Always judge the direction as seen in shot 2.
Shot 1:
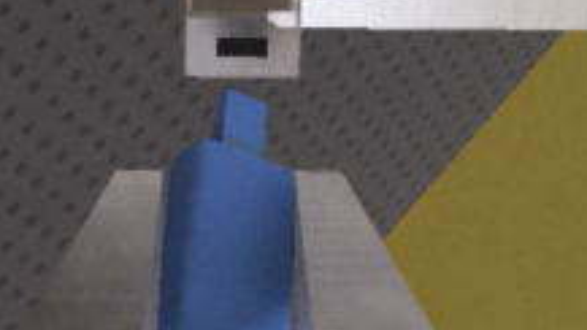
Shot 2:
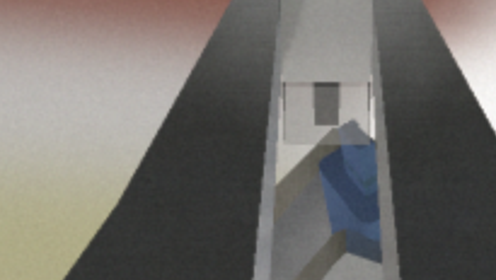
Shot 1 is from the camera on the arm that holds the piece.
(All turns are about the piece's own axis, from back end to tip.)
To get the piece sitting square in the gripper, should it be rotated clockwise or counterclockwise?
Clockwise

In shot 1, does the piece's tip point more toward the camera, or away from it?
Away
